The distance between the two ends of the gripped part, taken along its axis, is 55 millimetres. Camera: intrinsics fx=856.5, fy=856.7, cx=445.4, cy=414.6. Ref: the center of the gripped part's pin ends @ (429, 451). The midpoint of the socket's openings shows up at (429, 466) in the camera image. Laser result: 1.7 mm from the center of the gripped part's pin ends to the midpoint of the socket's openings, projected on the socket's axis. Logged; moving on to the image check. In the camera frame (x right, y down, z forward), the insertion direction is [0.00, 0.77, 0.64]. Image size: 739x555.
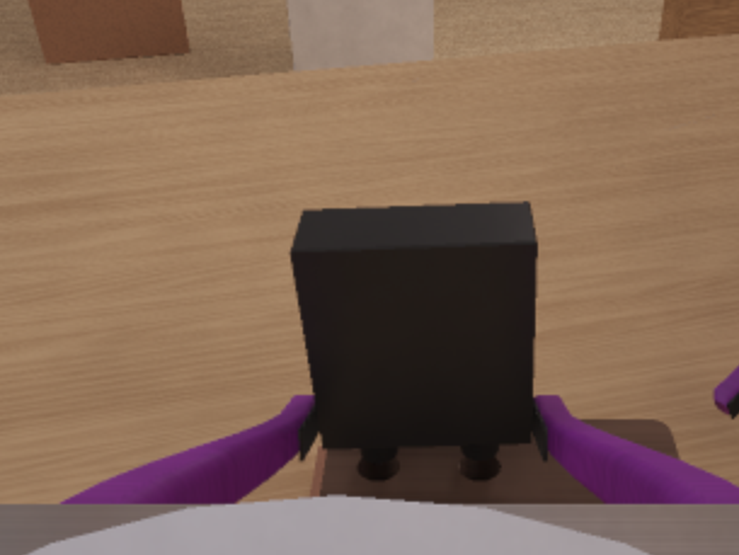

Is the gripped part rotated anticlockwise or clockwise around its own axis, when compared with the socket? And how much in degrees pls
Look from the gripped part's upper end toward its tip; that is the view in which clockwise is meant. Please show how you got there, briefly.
Across its tip, its midline runs from (361, 453) to (498, 449)
Matched to the socket, that would run from (361, 453) to (498, 449)
So it's rolled about 0°
Final answer: 0°
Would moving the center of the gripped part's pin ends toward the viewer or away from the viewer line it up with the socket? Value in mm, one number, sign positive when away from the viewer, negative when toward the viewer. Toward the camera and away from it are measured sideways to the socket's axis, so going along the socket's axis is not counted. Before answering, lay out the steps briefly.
Tip at (429, 451), socket at (429, 466)
Gap along the axis ≈ 1.7 mm
Pushed straight in, it lands at (429, 457)
Its miss has a component of 9.0 px away from the viewer
Scale that way ≈ 3.04 px/mm
Offset = 9.0 / 3.04 = 3.0 mm
Final answer: -3.0
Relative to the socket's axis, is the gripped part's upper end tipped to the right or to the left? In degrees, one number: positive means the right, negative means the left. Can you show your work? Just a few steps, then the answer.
Tip at (429, 451)
50 mm back along its center line: (416, 250)
If it were straight, that would be at (426, 253)
The difference has a component of 10.2 px to the left
At about 5.34 px/mm, that's 10.2 / 5.34 = 1.9 mm
Its upper end leans asin(1.9 / 50) = 2° that way, so its tip points to the right
Final answer: -2
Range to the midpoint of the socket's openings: 19.1 cm
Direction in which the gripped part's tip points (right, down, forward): [0.04, 0.78, 0.62]
